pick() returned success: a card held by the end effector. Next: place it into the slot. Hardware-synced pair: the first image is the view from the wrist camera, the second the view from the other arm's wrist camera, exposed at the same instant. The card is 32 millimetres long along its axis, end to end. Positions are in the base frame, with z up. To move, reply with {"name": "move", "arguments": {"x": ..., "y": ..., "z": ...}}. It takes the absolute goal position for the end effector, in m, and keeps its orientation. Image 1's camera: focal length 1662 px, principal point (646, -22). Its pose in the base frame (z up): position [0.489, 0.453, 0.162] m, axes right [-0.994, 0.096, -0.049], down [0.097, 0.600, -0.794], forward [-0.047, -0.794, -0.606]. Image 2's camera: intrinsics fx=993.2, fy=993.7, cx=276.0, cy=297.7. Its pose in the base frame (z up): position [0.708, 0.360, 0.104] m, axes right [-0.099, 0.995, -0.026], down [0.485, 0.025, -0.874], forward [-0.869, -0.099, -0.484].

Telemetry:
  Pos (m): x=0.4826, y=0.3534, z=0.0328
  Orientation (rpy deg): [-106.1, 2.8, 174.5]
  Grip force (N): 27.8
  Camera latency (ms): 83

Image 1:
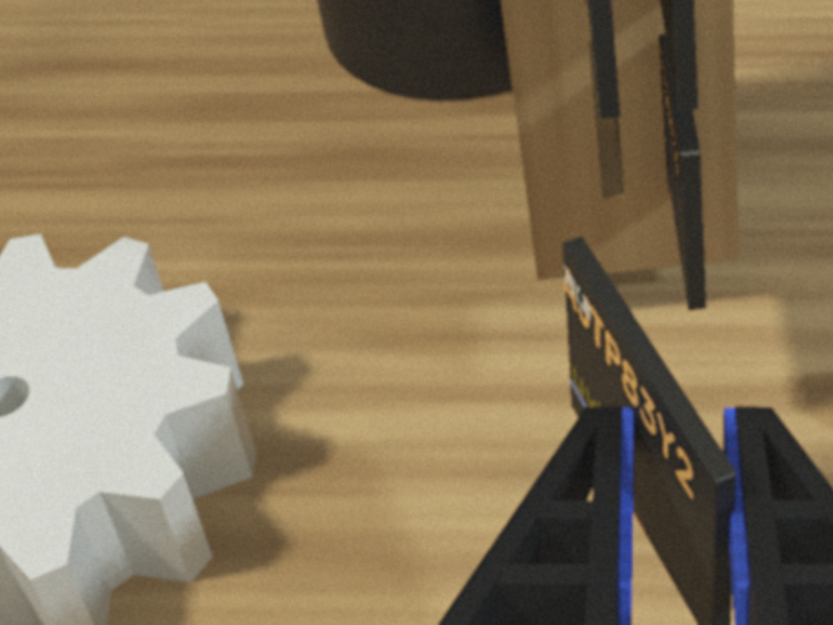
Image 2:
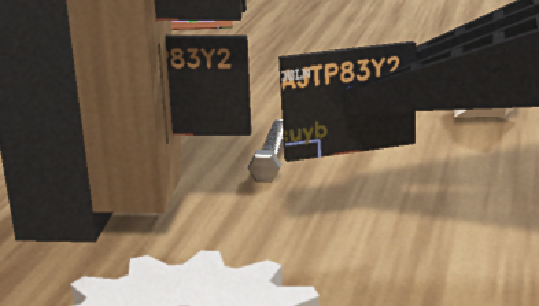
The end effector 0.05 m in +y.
{"name": "move", "arguments": {"x": 0.4826, "y": 0.4034, "z": 0.0328}}
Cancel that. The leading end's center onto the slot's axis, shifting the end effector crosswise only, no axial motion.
{"name": "move", "arguments": {"x": 0.4771, "y": 0.3534, "z": 0.0341}}
